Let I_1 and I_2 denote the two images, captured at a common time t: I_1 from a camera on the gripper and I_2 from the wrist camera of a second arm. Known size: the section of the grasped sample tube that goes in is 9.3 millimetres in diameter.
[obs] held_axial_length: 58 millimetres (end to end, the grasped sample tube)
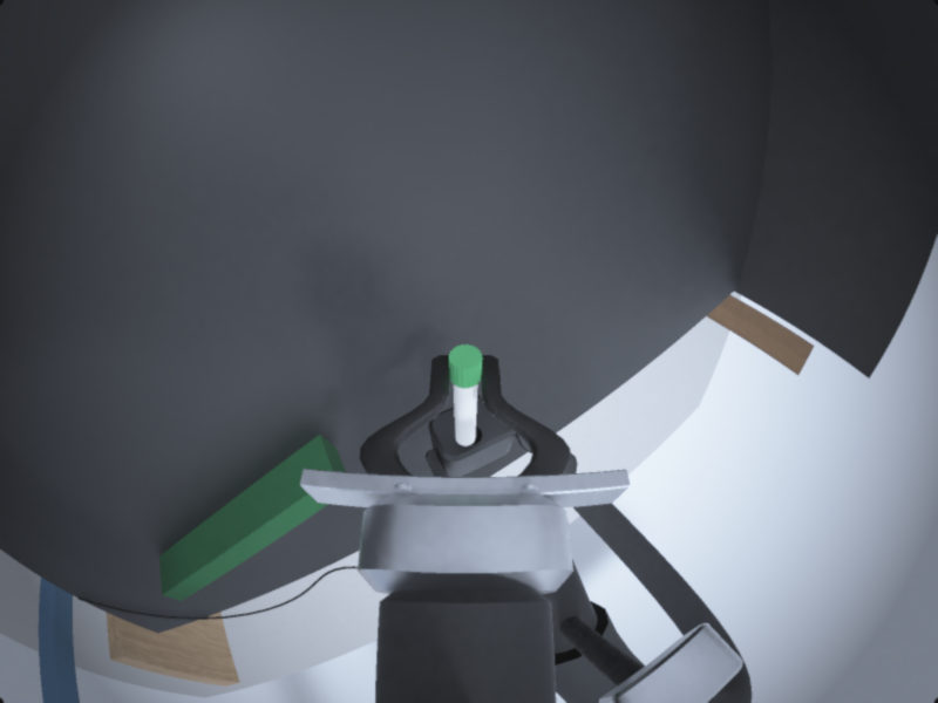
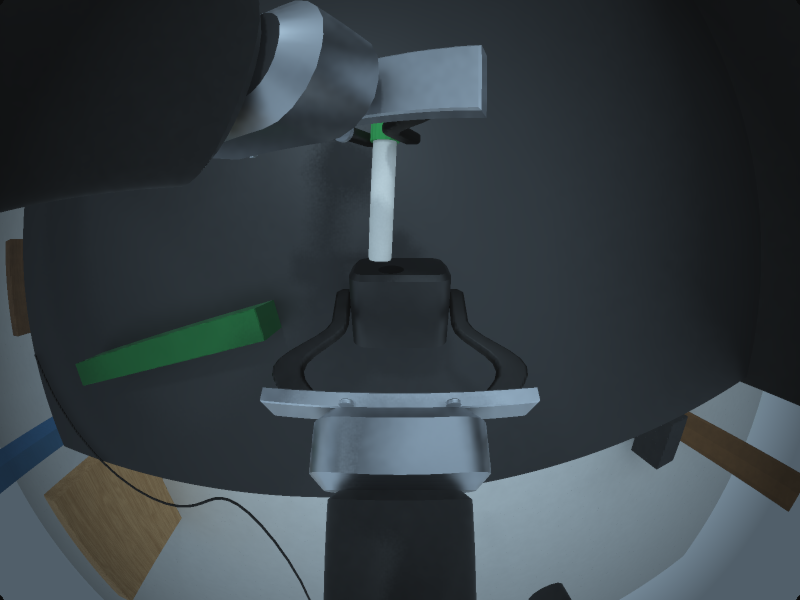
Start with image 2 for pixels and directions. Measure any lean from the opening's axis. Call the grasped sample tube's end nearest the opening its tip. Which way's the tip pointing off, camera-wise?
Toward the camera.

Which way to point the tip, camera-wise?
Away from the camera.

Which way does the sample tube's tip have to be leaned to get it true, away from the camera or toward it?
Away

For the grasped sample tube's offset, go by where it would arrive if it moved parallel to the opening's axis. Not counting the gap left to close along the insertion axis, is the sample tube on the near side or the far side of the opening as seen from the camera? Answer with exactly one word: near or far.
near

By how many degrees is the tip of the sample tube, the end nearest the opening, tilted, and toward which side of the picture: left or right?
3° to the left

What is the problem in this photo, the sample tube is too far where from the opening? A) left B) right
A

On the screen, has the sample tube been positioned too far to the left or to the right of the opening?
It has been positioned too far to the left.
